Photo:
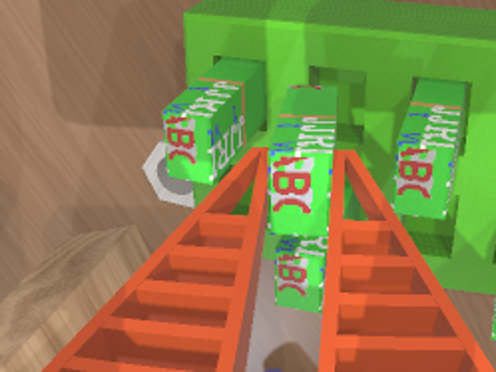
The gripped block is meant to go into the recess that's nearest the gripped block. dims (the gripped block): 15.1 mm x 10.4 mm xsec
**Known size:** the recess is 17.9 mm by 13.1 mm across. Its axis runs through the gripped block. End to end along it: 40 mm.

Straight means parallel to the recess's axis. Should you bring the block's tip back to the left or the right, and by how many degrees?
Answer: The right, 12°

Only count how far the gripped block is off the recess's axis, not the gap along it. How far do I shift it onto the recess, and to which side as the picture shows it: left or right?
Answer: 3.0 mm to the right

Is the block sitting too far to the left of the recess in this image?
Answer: Yes

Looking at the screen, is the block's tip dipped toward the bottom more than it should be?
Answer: Yes

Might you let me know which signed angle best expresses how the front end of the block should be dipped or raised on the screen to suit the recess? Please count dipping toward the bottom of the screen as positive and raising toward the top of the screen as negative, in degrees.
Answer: -6°

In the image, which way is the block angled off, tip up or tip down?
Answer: Tip down
